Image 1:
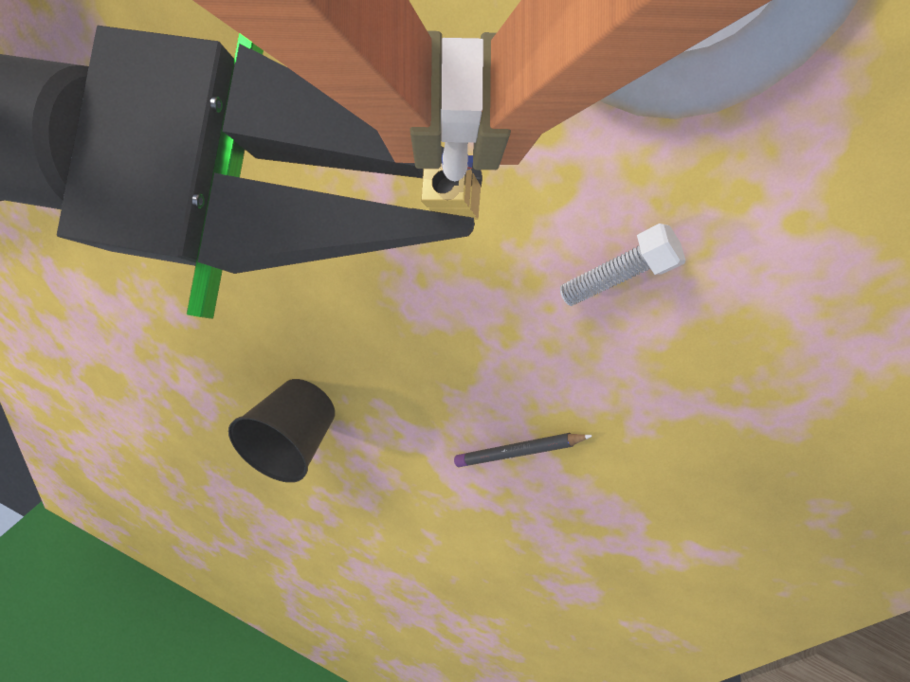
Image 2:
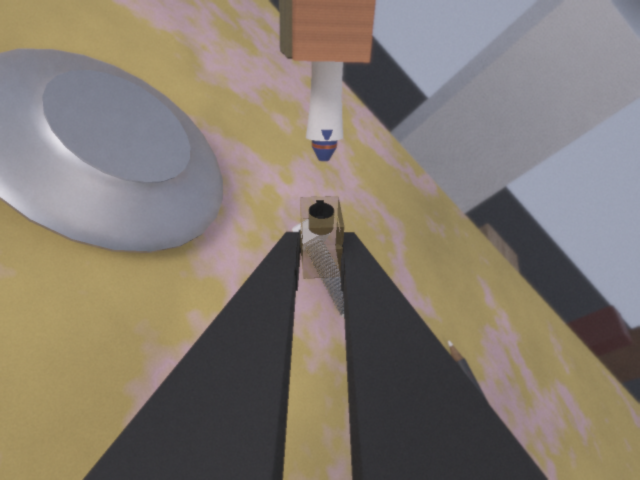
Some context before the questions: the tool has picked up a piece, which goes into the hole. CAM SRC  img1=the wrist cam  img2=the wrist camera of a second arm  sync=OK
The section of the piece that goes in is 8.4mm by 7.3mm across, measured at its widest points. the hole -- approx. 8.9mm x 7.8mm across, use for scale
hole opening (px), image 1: (443, 181)
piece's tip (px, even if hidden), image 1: (454, 169)
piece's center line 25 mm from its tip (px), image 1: (457, 136)
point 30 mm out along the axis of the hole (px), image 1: (412, 142)
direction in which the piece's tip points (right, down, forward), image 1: [-0.03, -0.01, 1.00]
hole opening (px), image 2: (321, 210)
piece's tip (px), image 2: (323, 160)
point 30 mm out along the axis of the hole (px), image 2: (324, 117)
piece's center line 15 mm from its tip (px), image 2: (325, 106)
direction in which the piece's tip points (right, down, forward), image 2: [-0.03, 0.88, 0.47]
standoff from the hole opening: 13.0 mm
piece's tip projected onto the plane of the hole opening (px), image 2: (322, 195)
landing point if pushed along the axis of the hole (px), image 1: (464, 184)

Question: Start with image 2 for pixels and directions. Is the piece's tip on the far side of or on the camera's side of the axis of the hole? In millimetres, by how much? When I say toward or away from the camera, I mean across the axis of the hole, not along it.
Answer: 7.0 mm to the far side

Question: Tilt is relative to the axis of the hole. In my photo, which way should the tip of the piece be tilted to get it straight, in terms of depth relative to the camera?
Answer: Away from the camera

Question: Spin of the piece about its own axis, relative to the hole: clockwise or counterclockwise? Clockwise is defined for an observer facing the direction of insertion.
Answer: counterclockwise

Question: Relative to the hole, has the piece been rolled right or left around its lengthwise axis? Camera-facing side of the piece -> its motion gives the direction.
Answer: right

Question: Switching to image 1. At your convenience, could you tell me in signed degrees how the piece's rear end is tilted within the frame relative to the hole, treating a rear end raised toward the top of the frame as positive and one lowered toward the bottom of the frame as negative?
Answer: -3.1°

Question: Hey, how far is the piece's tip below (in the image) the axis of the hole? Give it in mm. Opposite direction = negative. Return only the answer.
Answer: 1.6

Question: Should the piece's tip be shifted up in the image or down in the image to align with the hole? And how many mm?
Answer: 1.6 mm up
